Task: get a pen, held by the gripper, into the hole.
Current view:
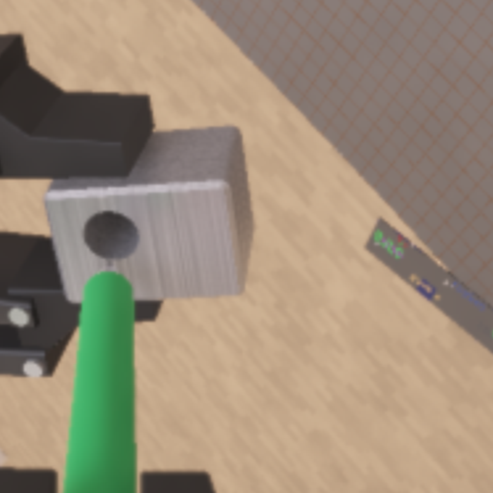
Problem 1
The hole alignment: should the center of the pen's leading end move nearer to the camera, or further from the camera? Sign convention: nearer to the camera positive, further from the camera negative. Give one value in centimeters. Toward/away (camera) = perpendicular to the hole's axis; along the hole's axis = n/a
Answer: 0.66
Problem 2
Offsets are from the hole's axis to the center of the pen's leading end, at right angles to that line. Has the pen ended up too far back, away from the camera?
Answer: Yes
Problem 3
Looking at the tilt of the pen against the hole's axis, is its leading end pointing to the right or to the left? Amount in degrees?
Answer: left, 5°
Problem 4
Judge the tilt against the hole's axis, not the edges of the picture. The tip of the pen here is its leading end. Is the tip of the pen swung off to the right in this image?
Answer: No.
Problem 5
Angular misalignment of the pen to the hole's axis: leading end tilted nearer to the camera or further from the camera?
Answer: further
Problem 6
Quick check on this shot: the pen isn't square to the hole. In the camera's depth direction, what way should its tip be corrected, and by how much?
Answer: Toward the camera, 17°
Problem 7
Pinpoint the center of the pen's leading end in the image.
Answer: x=109, y=264
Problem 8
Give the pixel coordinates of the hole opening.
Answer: x=111, y=235
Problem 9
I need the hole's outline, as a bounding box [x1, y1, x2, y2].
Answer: [83, 211, 139, 260]
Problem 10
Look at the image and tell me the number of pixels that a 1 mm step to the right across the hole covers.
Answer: 4.9
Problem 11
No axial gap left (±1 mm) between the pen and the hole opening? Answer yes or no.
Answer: yes
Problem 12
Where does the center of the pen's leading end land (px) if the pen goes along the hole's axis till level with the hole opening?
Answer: x=109, y=263
